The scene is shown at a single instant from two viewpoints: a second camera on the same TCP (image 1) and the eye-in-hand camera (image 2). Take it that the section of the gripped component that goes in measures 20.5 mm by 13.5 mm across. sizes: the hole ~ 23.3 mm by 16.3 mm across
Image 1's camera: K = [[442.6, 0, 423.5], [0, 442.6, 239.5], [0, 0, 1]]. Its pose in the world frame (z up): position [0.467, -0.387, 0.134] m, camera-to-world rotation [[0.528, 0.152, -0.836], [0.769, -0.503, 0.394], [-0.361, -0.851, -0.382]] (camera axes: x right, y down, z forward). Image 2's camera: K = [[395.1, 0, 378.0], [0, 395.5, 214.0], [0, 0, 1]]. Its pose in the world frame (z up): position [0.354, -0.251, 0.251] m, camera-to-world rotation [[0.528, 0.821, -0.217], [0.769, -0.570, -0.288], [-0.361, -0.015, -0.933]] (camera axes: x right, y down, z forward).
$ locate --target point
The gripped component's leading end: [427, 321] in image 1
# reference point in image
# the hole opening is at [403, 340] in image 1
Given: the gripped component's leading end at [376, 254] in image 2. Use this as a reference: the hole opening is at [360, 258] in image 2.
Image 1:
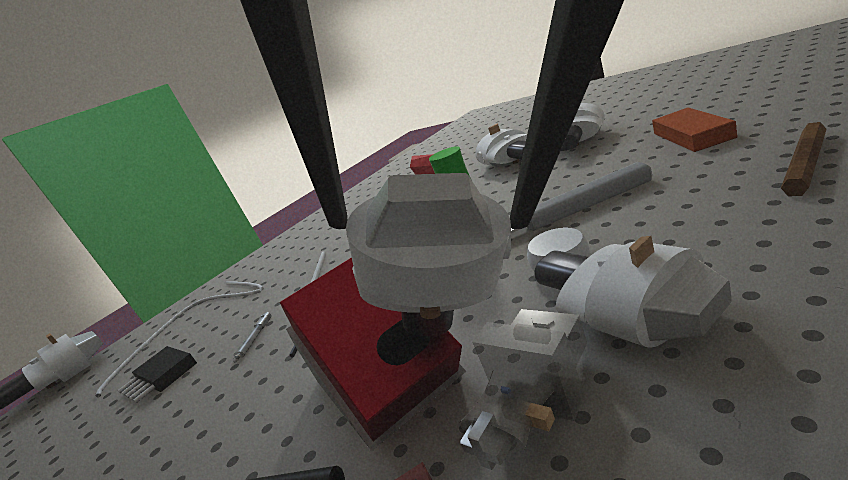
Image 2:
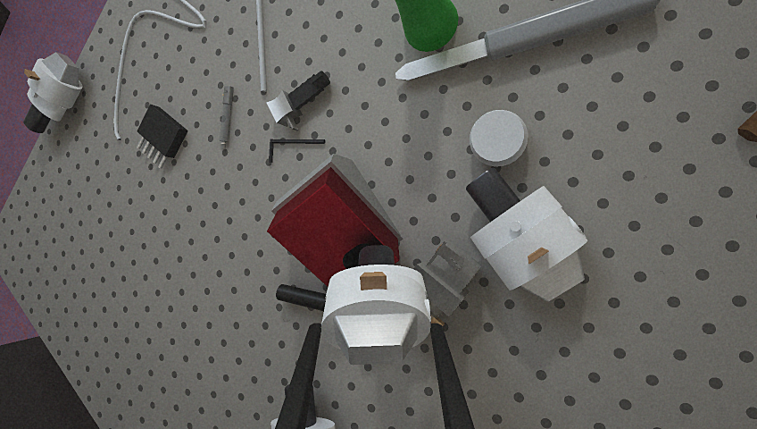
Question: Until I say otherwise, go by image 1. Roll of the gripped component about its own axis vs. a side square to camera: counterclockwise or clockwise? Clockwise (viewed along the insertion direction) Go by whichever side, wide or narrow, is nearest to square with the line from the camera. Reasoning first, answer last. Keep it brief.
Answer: Across its tip, its midline runs from [403, 322] to [450, 320]
Square to the camera, that would run from [403, 320] to [451, 321]
So it's rolled about 4° counterclockwise
Final answer: counterclockwise
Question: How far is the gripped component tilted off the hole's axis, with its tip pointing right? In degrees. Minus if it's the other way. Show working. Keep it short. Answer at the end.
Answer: Tip at [427, 321]
50 mm back along its center line: [428, 246]
If it were straight, that would be at [428, 246]
The difference has a component of 0.1 px right
At about 3.16 px/mm, that's 0.1 / 3.16 = 0.0 mm
Its tail end leans asin(0.0 / 50) = 0° that way
Final answer: 0
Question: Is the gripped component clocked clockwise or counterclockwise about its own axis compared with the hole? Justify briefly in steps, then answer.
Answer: Across its tip, its midline runs from [403, 322] to [450, 320]
Matched to the hole, that would run from [408, 335] to [445, 307]
So it's rolled about 37° clockwise
Final answer: clockwise
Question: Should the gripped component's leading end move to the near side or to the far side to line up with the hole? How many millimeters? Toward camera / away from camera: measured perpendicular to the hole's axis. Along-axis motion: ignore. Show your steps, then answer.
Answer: Image 1: tip at [427, 321], hole at [403, 340]
Image 2: tip at [376, 254], hole at [360, 258]
Let g be the gap along the axis, d the offset away from image 1's camera, and s the offset to the right in image 1
s ≈ 9.8 mm
In image 1 it looks 6.8 mm out along the axis: 0.43 g + 0.9 d - 0.06 s = 6.8
In image 2 it looks -2.7 mm out along the axis: 0.55 g - 0.83 d - 0.1 s = -2.7
Solving: g = 5.4 mm, d = 5.6 mm
Final answer: near side, 5.6 mm
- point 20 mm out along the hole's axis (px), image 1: [401, 317]
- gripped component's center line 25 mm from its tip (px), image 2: [376, 280]
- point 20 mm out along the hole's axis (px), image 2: [359, 278]
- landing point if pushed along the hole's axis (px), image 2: [376, 249]
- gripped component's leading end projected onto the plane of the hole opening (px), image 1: [427, 327]
